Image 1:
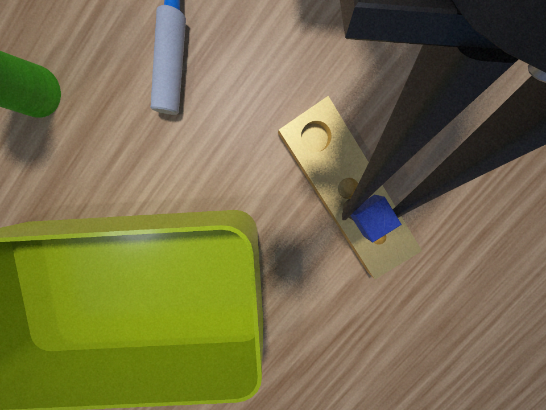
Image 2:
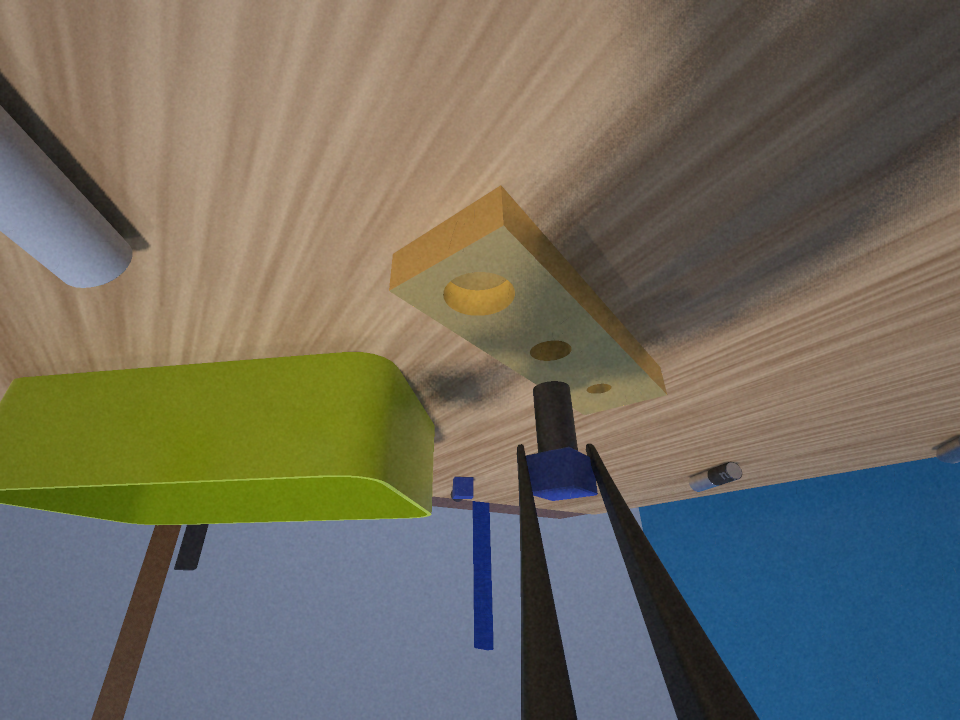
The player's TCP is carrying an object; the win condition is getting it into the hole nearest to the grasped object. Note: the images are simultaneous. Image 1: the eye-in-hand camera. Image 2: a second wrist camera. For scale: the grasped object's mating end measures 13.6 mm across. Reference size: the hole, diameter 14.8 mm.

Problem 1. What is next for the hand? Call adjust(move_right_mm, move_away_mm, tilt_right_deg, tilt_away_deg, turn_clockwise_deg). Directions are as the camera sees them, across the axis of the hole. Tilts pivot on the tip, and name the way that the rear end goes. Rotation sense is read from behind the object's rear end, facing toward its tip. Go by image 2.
adjust(1.3, -12.5, 0, 0, 0)
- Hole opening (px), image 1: (348, 188)
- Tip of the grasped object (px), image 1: (352, 208)
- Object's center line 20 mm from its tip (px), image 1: (364, 213)
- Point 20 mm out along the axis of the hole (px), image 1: (359, 190)
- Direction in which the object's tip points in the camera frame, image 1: [0.01, -0.13, 0.99]
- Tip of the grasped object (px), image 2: (551, 388)
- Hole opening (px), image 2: (550, 351)
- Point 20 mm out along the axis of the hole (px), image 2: (556, 403)
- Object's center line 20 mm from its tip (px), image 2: (556, 441)
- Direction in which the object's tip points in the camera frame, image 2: [0.00, -0.88, 0.48]
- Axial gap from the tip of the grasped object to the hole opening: 9 mm
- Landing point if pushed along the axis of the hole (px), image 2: (548, 367)
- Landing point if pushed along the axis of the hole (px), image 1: (348, 206)
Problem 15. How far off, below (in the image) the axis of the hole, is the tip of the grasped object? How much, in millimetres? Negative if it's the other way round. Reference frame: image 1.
+12
